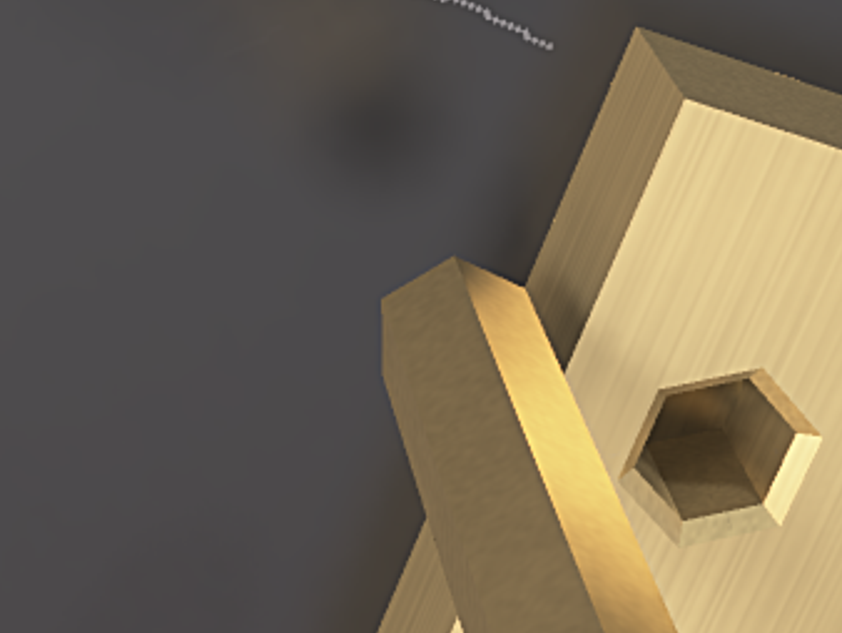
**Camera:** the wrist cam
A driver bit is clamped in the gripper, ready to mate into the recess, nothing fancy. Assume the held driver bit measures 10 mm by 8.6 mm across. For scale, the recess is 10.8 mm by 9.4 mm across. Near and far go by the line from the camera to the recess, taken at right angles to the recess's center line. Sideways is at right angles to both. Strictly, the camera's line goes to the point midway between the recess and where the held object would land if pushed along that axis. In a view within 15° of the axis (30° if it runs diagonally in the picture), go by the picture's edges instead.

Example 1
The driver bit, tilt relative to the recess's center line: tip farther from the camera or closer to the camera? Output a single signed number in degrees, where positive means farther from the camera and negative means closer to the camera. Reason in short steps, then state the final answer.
Tip at [451, 327]
30 mm back along its center line: [551, 591]
If it were straight, that would be at [547, 584]
The difference has a component of 8.0 px farther from the camera
At about 16.94 px/mm, that's 8.0 / 16.94 = 0.5 mm
Its tail end leans asin(0.5 / 30) = 1° that way, so its tip points closer to the camera
Final answer: -1

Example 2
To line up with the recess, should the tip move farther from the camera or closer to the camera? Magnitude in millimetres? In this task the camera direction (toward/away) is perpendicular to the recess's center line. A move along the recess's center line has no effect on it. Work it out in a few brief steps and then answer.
Tip at [451, 327], recess at [720, 459]
Gap along the axis ≈ 3.1 mm
Pushed straight in, it lands at [443, 305]
Its miss has a component of 254.4 px closer to the camera
Scale that way ≈ 13.99 px/mm
Offset = 254.4 / 13.99 = 18.2 mm
Final answer: 18.2 mm farther

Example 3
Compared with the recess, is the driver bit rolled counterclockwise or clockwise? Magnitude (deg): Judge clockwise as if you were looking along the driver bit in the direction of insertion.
21 degrees counterclockwise

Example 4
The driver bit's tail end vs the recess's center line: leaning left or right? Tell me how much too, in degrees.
0 degrees
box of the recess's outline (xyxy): [641, 388, 797, 528]
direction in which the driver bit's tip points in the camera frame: [-0.17, -0.42, 0.89]
